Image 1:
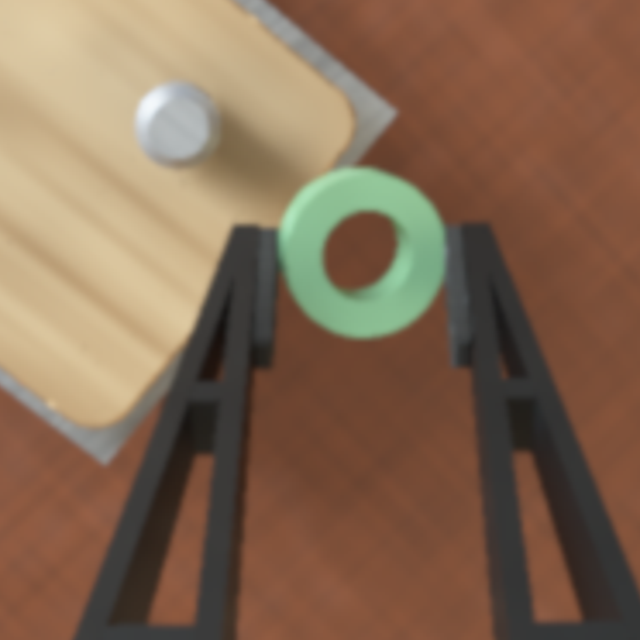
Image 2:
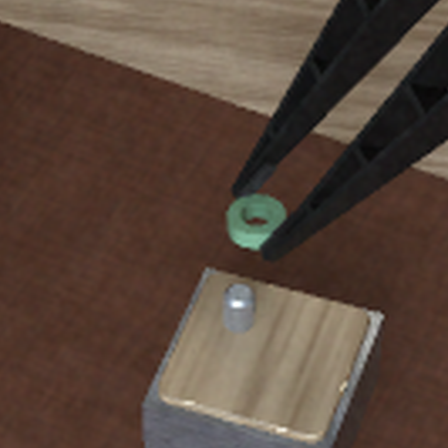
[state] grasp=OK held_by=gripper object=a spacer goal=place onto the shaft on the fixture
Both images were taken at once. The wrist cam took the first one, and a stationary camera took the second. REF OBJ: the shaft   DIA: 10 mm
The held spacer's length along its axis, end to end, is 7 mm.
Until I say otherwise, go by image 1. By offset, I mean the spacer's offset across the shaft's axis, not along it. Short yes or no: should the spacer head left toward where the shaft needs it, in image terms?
Yes
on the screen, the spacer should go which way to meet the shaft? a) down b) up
b
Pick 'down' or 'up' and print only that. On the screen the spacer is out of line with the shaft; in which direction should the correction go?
up
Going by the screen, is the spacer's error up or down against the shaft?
The error is down on the screen.
